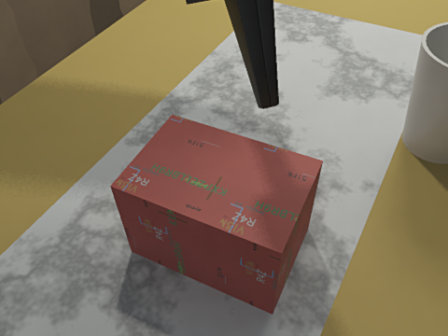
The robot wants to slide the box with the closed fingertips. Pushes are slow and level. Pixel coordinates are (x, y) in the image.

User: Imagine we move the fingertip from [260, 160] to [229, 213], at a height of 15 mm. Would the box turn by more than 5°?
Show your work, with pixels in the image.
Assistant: In the image, it goes mostly down.
The center of mass is at [220, 209]. Projected to the push's height, it's at [220, 228].
The push's line passes through the center of mass.
Pushing down, through the center of mass, slides it with almost no turn.
Answer: No
